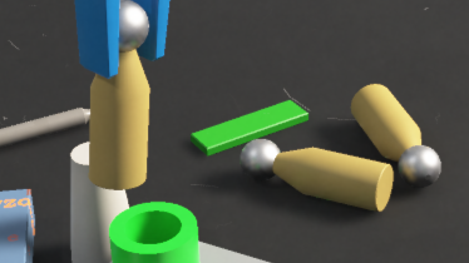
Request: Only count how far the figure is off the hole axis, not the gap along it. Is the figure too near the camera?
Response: No
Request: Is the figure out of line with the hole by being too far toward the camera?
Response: No
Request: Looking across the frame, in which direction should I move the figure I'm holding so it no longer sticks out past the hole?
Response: To the right.
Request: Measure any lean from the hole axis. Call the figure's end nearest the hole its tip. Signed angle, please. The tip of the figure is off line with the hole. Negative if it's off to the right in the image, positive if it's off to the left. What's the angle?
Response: 7°
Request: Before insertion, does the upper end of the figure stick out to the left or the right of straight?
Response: right
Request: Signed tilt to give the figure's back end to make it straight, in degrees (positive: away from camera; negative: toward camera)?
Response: -6°
